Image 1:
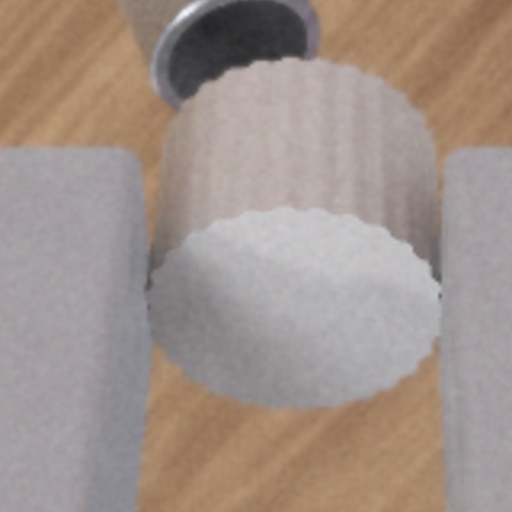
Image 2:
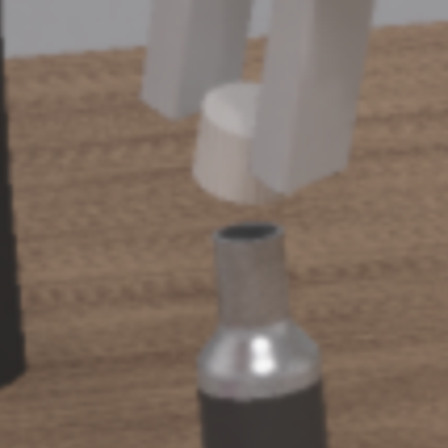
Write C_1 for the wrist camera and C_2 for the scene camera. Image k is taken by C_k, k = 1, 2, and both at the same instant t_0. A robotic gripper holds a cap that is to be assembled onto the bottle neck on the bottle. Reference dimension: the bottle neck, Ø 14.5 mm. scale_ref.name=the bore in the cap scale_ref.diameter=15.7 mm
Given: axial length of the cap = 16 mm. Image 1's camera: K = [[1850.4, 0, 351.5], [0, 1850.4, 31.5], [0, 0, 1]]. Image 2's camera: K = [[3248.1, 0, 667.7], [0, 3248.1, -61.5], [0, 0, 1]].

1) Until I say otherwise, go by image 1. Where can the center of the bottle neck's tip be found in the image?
(238, 56)

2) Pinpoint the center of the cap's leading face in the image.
(299, 162)

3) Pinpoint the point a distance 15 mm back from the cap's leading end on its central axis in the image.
(294, 306)

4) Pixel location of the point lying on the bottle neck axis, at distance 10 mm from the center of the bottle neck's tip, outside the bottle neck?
(278, 139)

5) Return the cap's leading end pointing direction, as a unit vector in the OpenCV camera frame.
[0.00, -0.63, 0.77]

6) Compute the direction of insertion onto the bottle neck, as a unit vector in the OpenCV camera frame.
[-0.35, -0.64, 0.69]

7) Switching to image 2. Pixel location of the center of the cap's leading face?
(245, 175)

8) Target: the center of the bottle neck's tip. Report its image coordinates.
(247, 231)

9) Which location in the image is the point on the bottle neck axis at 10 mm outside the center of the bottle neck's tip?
(244, 184)

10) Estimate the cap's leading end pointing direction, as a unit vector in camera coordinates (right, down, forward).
[-0.19, 0.87, 0.45]

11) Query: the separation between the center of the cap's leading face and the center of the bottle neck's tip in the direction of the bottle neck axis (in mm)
11.1 mm

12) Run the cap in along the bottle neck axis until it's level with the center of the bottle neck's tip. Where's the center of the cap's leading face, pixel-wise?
(250, 228)

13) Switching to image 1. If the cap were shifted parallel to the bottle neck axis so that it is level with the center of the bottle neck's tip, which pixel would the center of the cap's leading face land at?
(254, 69)

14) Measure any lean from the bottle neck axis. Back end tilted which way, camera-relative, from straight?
Toward the camera.

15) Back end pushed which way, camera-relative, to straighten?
Away from the camera.

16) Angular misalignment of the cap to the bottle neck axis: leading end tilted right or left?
right

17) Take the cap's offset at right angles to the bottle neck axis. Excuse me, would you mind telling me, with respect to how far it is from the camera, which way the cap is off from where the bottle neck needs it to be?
Too far from the camera

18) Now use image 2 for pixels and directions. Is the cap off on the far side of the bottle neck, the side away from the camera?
Yes

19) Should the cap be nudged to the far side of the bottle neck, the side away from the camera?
No
